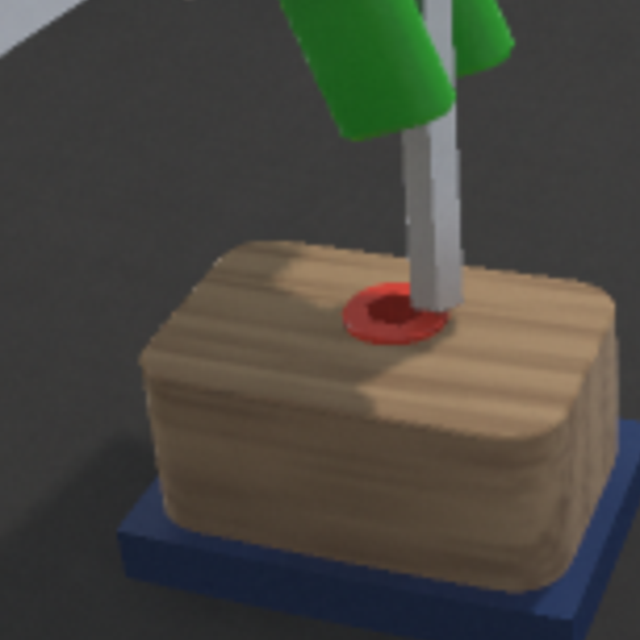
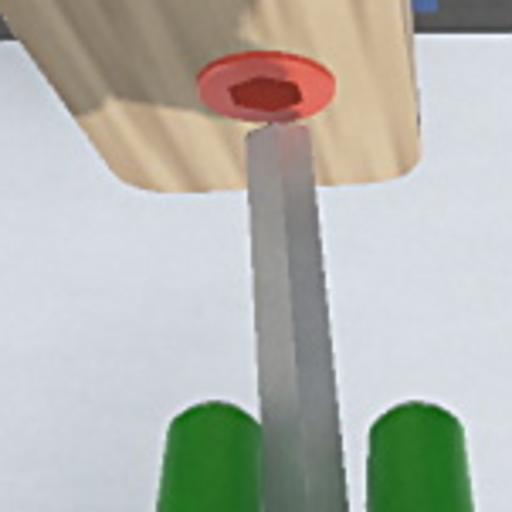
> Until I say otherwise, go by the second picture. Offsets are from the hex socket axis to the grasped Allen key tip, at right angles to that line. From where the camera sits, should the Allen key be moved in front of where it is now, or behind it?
in front
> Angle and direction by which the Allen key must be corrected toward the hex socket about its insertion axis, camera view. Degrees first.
8° counterclockwise
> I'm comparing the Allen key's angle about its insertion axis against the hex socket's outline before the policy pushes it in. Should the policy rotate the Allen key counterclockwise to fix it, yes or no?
Yes.
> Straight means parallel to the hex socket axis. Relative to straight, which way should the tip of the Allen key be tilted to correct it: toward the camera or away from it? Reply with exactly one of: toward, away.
toward
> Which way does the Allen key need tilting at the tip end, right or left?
Right
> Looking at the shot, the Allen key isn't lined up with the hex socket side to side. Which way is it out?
Right
